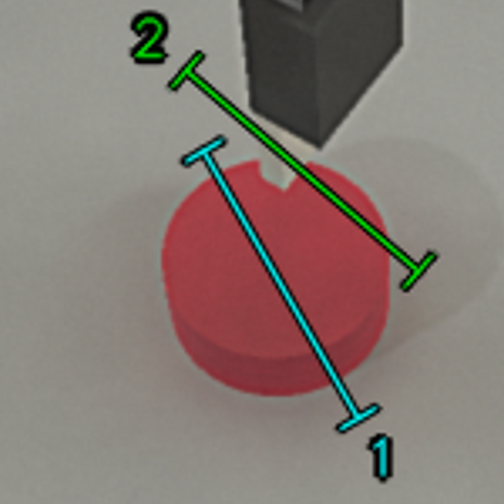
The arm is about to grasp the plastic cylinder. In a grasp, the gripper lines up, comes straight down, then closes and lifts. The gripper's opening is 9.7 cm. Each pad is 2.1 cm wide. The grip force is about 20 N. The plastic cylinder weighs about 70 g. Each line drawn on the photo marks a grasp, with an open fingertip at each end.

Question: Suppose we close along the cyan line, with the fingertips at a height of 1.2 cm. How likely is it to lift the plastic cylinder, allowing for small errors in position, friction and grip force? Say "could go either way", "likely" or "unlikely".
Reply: likely
